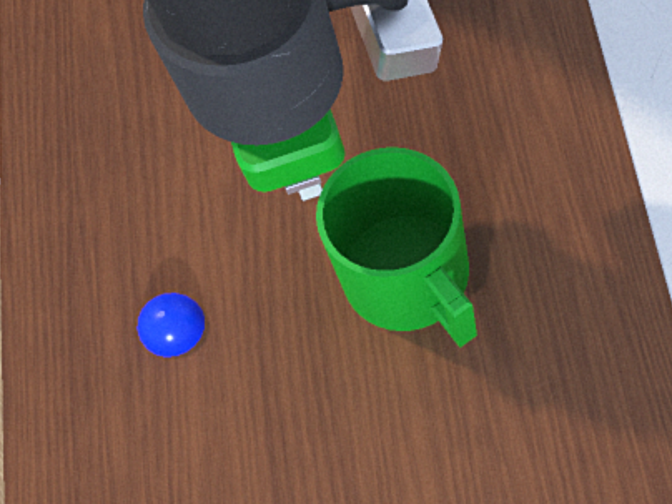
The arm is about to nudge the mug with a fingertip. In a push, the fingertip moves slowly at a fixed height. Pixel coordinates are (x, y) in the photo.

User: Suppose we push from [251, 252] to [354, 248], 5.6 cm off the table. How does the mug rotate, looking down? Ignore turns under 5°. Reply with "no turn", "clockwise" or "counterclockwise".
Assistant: no turn
